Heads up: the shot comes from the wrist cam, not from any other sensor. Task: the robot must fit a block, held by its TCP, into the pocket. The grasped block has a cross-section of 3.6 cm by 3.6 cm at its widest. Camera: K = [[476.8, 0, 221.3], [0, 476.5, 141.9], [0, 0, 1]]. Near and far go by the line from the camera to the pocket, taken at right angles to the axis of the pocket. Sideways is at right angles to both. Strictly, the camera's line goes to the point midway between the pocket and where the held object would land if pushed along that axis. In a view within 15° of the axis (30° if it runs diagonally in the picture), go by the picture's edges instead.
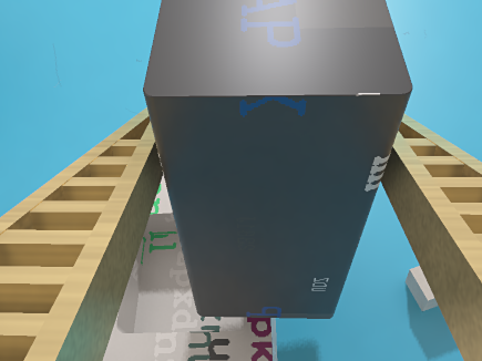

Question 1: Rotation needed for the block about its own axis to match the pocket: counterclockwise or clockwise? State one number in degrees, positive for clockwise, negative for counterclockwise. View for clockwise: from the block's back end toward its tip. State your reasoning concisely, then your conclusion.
Across its tip, its midline runs from (200, 253) to (327, 255)
Matched to the pocket, that would run from (200, 254) to (327, 254)
So it's rolled about 1° clockwise
So: -1

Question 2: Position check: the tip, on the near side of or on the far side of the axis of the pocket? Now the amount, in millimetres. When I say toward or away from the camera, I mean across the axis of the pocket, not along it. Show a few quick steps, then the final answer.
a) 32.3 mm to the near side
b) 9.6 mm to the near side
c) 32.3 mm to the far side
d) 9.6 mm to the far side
Tip at (263, 254), pocket at (184, 267)
Gap along the axis ≈ 7.3 mm
Pushed straight in, it lands at (265, 264)
Its miss has a component of 30.1 px to the near side
Scale that way ≈ 3.12 px/mm
Offset = 30.1 / 3.12 = 9.6 mm
So: b

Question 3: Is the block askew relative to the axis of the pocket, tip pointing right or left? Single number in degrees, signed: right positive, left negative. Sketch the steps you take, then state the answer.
Tip at (263, 254)
50 mm back along its center line: (267, 141)
If it were straight, that would be at (239, 152)
The difference has a component of 30.5 px right
At about 4.88 px/mm, that's 30.5 / 4.88 = 6.2 mm
Its back end leans asin(6.2 / 50) = 7° that way, so its tip points left
So: -7

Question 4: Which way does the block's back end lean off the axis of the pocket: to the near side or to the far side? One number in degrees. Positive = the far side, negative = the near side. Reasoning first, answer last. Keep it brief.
Tip at (263, 254)
50 mm back along its center line: (267, 141)
If it were straight, that would be at (239, 152)
The difference has a component of 1.4 px to the far side
At about 4.01 px/mm, that's 1.4 / 4.01 = 0.3 mm
Its back end leans asin(0.3 / 50) = 0° that way
So: 0
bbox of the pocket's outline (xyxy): [115, 208, 247, 333]
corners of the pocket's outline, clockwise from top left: (133, 215), (246, 208), (247, 330), (115, 333)
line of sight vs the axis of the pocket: 26°
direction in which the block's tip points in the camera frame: [0.05, 0.64, 0.76]
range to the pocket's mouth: 15.0 cm
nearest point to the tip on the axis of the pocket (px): (179, 257)
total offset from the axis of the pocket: 24.7 mm
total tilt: 7°
